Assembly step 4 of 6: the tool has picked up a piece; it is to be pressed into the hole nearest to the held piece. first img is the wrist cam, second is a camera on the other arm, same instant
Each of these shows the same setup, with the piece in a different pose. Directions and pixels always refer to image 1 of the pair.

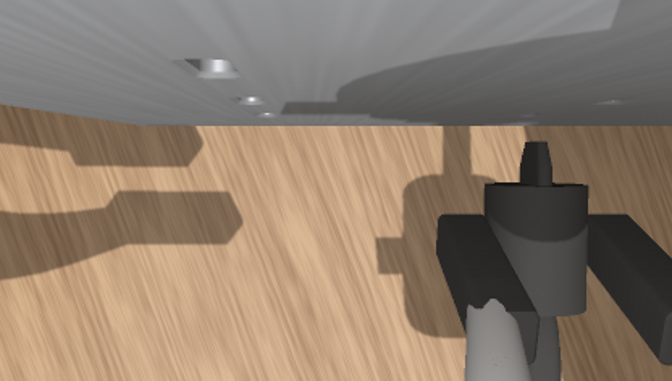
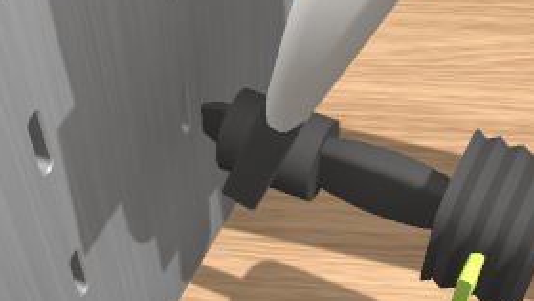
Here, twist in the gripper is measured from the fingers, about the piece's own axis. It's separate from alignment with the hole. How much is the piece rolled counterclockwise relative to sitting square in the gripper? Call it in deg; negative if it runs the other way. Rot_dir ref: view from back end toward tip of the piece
+1
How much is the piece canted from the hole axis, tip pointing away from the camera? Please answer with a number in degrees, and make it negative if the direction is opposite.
0
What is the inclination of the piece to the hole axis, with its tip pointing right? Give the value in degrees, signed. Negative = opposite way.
0
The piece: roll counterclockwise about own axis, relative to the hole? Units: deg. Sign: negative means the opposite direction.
0
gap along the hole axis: 5 mm

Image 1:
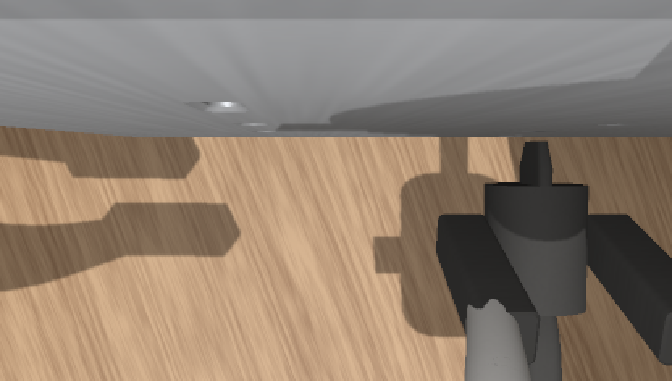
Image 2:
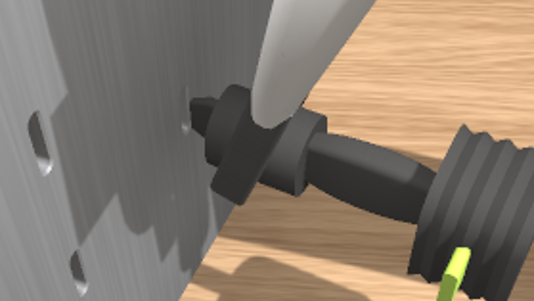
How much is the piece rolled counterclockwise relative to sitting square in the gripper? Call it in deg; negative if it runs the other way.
0
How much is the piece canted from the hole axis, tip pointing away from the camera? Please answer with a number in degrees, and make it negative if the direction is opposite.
0
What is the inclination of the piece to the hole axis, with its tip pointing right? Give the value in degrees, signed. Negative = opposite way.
0
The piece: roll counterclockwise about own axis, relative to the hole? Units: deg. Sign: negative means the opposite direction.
0
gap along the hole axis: 2 mm
